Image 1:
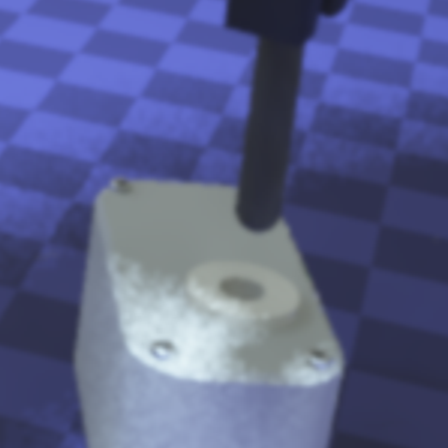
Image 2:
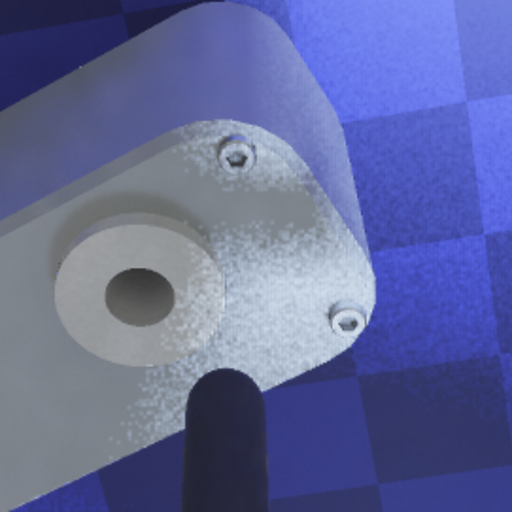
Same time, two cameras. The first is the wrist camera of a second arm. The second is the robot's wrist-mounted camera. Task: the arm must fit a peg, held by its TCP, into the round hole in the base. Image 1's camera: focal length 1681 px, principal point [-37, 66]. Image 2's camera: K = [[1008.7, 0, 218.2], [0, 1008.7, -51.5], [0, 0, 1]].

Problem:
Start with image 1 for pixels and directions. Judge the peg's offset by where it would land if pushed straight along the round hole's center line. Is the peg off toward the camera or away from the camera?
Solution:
toward the camera

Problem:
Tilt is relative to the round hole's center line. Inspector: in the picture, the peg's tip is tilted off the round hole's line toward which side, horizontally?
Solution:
Right
